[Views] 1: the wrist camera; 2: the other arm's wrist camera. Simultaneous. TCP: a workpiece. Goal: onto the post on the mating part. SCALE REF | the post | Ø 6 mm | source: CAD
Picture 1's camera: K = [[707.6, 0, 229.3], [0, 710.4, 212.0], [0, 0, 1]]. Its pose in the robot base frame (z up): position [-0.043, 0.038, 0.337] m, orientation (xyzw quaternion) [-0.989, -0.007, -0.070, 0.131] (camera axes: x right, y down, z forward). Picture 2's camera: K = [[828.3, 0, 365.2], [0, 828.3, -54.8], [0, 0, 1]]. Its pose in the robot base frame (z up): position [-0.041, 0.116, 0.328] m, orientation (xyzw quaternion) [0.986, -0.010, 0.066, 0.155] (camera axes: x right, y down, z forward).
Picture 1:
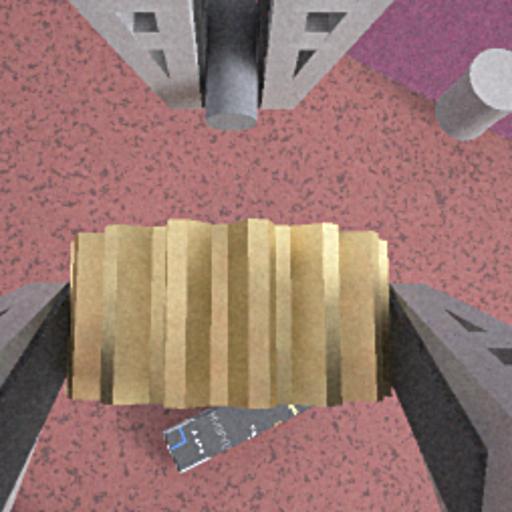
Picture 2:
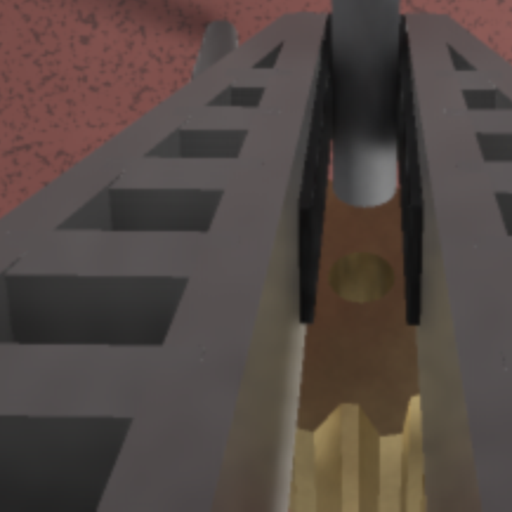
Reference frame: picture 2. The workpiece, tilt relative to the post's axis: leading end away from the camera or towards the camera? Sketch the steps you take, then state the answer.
Leading end at (361, 276)
10 mm back along its center line: (361, 346)
If it were straight, that would be at (361, 349)
The difference has a component of 3.4 px away from the camera
At about 7.27 px/mm, that's 3.4 / 7.27 = 0.5 mm
Its rear end leans asin(0.5 / 10) = 3° that way, so its leading end points towards the camera
=> towards
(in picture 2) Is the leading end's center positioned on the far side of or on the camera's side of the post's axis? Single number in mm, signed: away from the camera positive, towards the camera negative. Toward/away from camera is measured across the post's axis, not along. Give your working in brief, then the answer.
Picture 2: leading end at (361, 276), post at (364, 187)
Picture 1: leading end at (228, 244), post at (231, 122)
Let g be the gap along the axis, d the offset away from picture 2's camera, and s the offset to the right in picture 2
s ≈ -0.2 mm
In picture 2 it looks 9.1 mm out along the axis: 0.81 g - 0.59 d = 9.1
In picture 1 it looks 14.3 mm out along the axis: 0.94 g + 0.34 d = 14.3
Solving: g = 13.9 mm, d = 3.6 mm
=> 3.6
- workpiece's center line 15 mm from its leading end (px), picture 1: (228, 375)
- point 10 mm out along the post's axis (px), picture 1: (231, 205)
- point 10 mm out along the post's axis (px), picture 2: (363, 270)
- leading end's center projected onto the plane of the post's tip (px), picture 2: (362, 165)
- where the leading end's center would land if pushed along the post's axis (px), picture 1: (229, 132)
